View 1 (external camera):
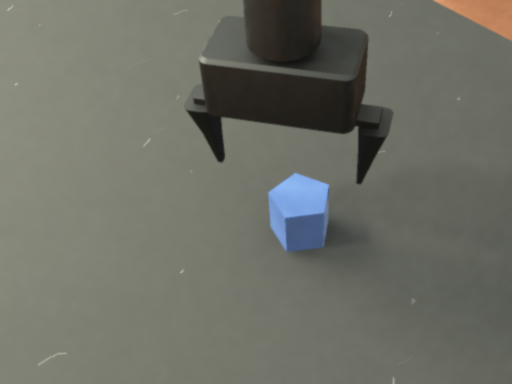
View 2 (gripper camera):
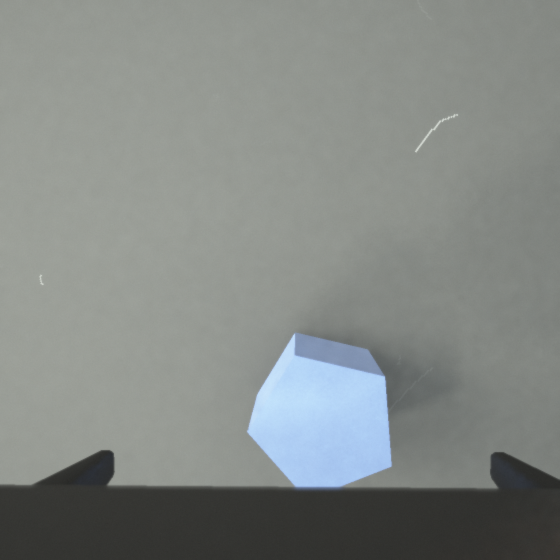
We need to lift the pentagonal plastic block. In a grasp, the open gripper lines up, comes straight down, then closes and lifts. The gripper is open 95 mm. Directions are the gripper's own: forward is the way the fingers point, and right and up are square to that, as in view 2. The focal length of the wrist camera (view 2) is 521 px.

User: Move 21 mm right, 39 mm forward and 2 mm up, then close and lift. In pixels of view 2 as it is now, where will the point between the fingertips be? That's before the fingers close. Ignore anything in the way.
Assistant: [362, 407]

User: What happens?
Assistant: It's held firmly, and lifts cleanly.

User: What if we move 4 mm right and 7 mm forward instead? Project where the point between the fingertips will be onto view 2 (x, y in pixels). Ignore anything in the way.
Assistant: [313, 452]

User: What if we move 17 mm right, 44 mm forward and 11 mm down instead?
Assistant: [351, 438]
